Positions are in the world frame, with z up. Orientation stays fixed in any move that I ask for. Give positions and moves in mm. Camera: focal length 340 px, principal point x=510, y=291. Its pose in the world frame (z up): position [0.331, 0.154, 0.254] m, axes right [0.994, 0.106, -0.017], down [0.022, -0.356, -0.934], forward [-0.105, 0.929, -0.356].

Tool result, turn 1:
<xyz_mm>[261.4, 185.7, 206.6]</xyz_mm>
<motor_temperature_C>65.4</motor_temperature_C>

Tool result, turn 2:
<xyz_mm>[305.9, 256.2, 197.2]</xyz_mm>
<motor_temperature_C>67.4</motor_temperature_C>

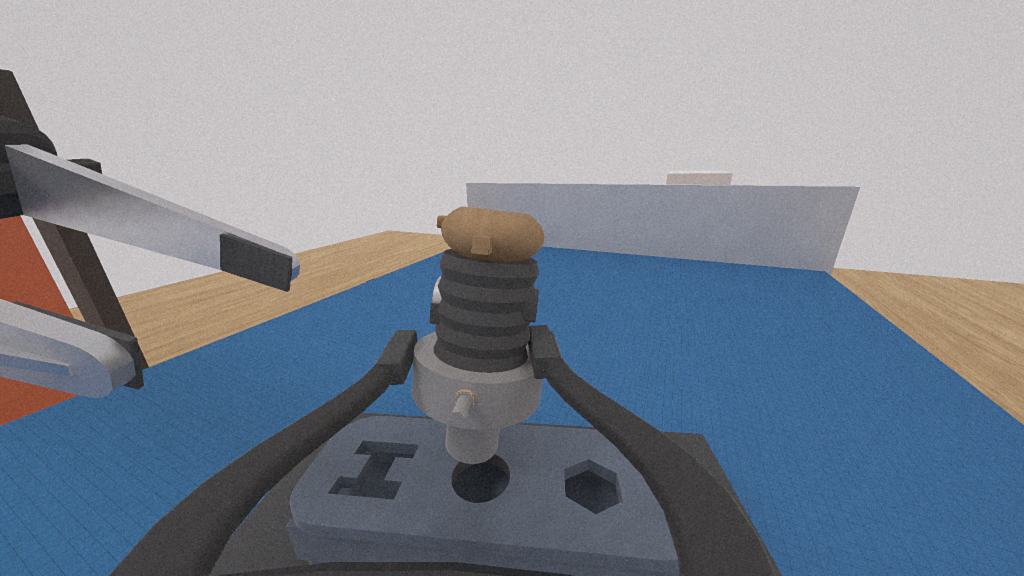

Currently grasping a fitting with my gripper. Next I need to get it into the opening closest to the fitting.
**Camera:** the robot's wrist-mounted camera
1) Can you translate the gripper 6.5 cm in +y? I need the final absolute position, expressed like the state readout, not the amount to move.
[305.9, 321.2, 197.2]
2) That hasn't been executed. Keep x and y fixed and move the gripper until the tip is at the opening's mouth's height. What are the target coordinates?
[305.9, 256.2, 185.6]
